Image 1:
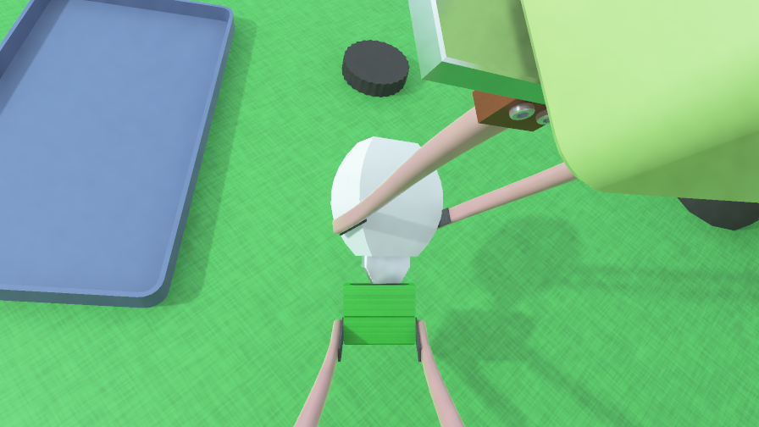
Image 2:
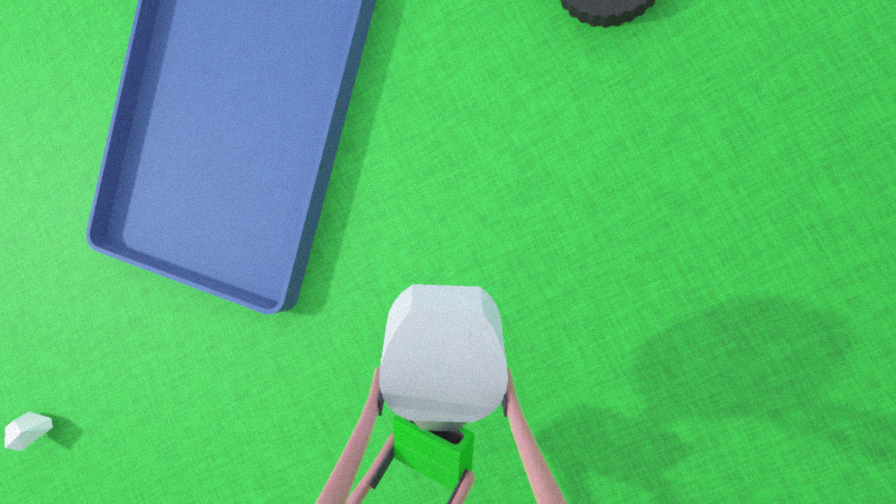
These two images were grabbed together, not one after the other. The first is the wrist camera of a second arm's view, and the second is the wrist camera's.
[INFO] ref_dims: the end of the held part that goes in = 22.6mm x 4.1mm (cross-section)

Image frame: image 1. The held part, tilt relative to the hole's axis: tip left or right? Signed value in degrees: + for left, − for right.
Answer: 1

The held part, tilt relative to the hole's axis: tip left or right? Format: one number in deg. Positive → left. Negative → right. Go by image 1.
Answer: 1

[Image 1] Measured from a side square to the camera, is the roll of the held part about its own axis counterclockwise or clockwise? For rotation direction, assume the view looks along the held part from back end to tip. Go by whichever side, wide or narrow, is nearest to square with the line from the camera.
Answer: Counterclockwise

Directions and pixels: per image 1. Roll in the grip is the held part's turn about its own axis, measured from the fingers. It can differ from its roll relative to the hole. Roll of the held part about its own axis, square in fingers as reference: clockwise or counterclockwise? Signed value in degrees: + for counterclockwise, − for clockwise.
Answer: 0

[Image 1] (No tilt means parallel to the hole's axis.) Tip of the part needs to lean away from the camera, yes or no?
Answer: Yes

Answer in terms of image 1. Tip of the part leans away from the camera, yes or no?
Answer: No

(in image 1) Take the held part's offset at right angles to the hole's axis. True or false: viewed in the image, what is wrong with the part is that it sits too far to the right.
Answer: True

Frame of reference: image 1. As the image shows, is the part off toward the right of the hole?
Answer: Yes

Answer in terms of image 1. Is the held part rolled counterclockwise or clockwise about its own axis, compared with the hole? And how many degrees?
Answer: Counterclockwise, 31°

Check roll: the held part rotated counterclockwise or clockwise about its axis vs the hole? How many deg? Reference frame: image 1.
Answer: Counterclockwise, 31°
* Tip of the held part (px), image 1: [386, 283]
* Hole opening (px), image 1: [379, 284]
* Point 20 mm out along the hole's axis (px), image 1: [379, 236]
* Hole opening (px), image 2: [433, 425]
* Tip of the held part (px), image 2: [439, 428]
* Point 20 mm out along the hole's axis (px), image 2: [433, 387]
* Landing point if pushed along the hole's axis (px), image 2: [439, 428]
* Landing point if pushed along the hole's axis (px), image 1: [386, 284]
